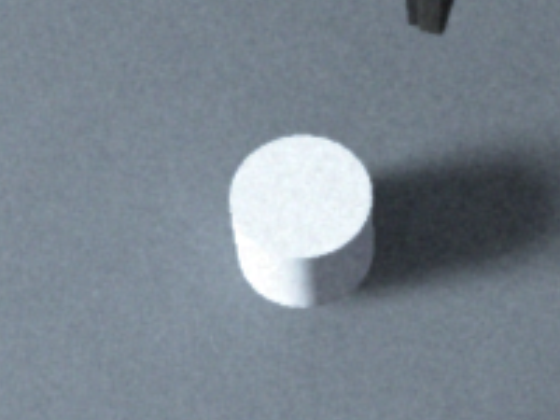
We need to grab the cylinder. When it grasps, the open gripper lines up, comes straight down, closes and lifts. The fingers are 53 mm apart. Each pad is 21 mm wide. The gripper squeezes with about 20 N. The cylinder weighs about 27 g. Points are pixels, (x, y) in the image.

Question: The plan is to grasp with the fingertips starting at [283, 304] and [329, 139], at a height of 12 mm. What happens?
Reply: It's held firmly, and lifts cleanly.
